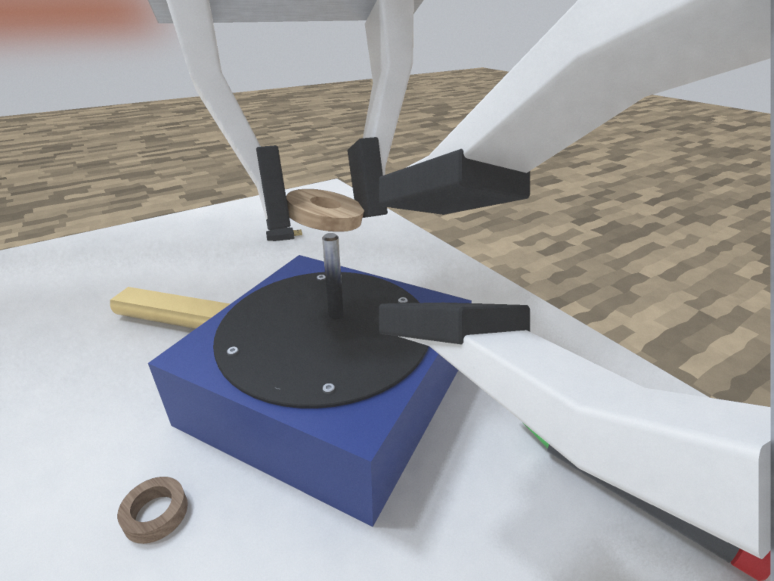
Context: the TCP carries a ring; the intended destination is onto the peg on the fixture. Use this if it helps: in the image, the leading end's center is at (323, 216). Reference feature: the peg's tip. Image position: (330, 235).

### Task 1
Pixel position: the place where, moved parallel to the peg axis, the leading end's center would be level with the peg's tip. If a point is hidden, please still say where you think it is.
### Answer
(325, 238)
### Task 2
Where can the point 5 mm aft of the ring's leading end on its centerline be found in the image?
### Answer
(325, 204)
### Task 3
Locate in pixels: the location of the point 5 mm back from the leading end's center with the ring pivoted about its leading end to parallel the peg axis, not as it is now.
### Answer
(322, 204)
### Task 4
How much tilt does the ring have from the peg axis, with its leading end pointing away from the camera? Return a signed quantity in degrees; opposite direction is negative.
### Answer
-2
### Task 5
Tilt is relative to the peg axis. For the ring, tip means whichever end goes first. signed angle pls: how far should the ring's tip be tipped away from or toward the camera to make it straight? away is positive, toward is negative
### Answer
+2°
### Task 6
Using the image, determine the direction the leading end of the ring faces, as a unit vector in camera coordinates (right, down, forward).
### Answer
[-0.22, 0.86, 0.47]
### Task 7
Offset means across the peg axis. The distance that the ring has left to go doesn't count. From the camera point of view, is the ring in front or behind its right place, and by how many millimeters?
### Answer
In front, 2.4 mm
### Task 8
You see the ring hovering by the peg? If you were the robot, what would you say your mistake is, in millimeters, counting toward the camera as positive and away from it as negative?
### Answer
+2.4 mm
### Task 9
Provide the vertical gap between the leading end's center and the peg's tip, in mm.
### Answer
10.1 mm
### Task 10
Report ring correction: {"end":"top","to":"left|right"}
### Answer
{"end":"top","to":"left"}
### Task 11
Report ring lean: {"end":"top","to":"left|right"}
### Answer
{"end":"top","to":"right"}
